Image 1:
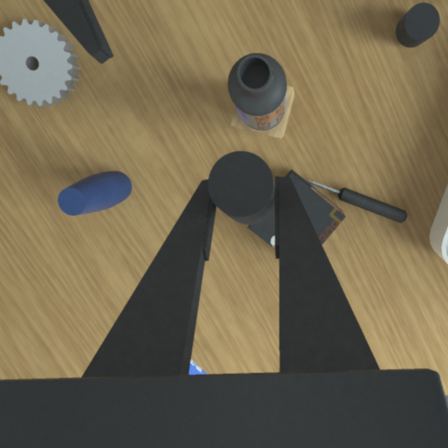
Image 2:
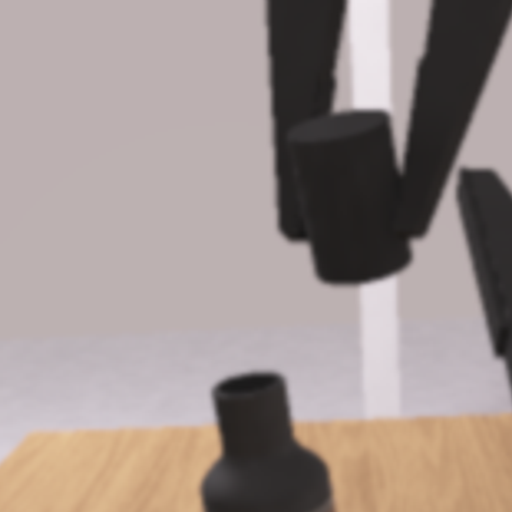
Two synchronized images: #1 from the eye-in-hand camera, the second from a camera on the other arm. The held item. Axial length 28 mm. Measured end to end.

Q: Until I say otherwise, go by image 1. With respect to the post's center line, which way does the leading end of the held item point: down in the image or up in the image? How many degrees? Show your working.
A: Leading end at (249, 197)
20 mm back along its center line: (243, 188)
If it were straight, that would be at (244, 197)
The difference has a component of 9.4 px up in the image
At about 3.35 px/mm, that's 9.4 / 3.35 = 2.8 mm
Its rear end leans asin(2.8 / 20) = 8° that way, so its leading end points down in the image
So: 8° down
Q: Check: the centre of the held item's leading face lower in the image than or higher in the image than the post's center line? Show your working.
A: Leading end at (249, 197), post at (254, 73)
Gap along the axis ≈ 8.5 mm
Pushed straight on, it lands at (250, 196)
Its miss has a component of 123.6 px down in the image
Scale that way ≈ 2.93 px/mm
Offset = 123.6 / 2.93 = 42.2 mm
So: Lower
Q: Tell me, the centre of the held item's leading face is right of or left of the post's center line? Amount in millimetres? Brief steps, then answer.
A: Leading end at (249, 197), post at (254, 73)
Gap along the axis ≈ 8.5 mm
Pushed straight on, it lands at (250, 196)
Its miss has a component of 5.3 px left
Scale that way ≈ 2.84 px/mm
Offset = 5.3 / 2.84 = 1.9 mm
So: 1.9 mm left
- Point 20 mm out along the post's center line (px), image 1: (251, 57)
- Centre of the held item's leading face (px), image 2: (363, 266)
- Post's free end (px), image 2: (248, 383)
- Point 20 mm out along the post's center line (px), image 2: (228, 266)
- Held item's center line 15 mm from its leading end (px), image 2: (350, 191)
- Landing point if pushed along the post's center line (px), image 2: (369, 309)
